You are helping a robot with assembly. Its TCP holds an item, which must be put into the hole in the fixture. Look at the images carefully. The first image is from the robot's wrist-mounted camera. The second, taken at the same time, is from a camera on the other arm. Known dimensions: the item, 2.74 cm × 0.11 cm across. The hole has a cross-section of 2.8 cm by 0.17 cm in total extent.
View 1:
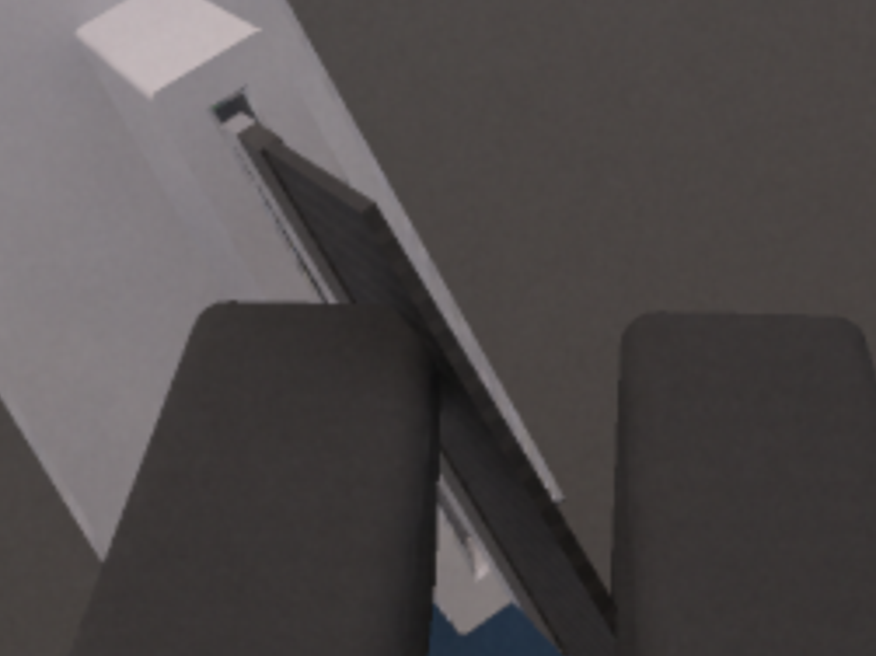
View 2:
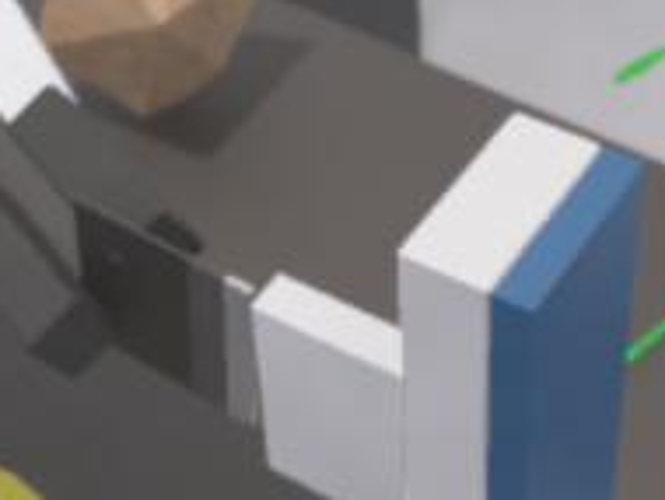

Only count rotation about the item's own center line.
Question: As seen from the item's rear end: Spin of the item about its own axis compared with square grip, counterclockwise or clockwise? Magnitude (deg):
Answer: 33° counterclockwise
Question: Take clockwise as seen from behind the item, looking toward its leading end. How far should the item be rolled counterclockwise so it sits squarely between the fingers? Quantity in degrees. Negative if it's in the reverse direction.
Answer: -33
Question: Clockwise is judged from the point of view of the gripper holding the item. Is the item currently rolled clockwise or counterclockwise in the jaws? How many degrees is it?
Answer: 33° counterclockwise
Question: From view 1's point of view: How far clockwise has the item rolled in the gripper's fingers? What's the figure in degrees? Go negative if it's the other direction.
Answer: -33
